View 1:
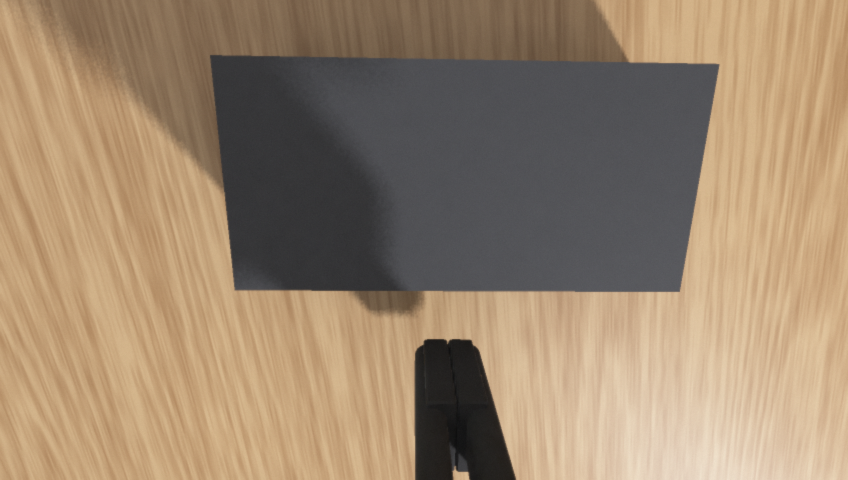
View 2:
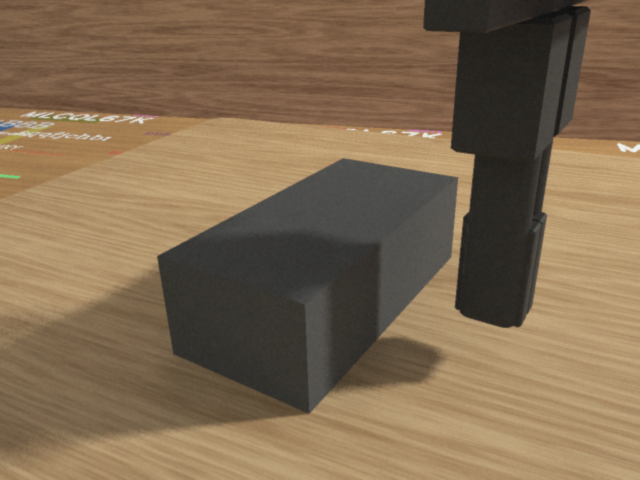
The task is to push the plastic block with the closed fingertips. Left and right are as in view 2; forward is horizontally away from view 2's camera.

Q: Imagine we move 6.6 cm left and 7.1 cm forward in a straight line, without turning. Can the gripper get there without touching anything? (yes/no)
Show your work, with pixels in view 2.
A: Path of the gripper's tip: (493, 307) to (279, 215)
Height above the table: 1.5 cm to 1.5 cm
After 2.2 cm, a finger hits the plastic block at (395, 279).
Answer: no
